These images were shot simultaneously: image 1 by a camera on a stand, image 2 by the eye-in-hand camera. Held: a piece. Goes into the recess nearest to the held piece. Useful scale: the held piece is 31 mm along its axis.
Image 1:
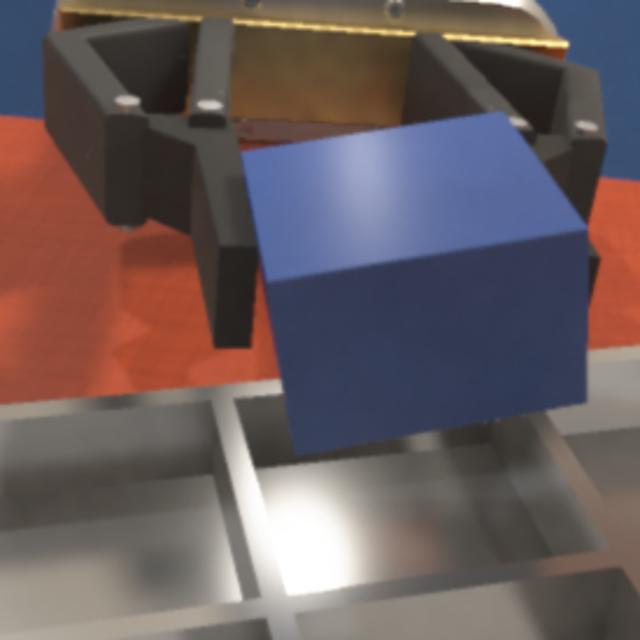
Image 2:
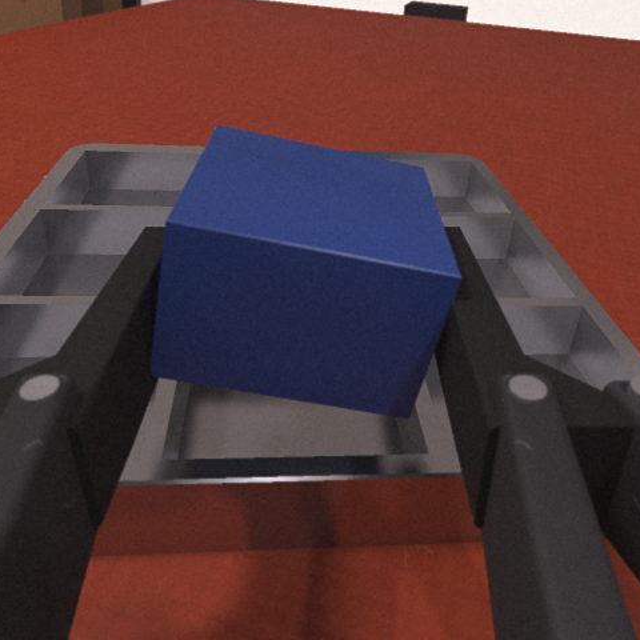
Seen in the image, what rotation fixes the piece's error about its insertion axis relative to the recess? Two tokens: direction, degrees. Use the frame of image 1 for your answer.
anticlockwise 5
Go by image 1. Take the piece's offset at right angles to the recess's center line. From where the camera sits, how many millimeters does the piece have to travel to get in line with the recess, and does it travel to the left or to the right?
1.0 mm, to the right
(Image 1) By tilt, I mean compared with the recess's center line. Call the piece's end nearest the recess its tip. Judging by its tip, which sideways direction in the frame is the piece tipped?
Right
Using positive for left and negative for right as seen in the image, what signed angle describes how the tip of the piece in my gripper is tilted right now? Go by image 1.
-9°
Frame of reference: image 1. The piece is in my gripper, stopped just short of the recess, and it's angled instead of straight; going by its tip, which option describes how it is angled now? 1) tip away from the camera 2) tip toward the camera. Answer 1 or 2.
1
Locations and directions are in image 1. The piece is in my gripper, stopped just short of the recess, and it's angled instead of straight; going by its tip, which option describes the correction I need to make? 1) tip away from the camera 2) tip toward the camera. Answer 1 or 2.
2
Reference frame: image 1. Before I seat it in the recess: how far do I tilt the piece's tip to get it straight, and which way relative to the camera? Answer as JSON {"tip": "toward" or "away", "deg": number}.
{"tip": "toward", "deg": 2}
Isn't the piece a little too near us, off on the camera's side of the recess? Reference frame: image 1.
No
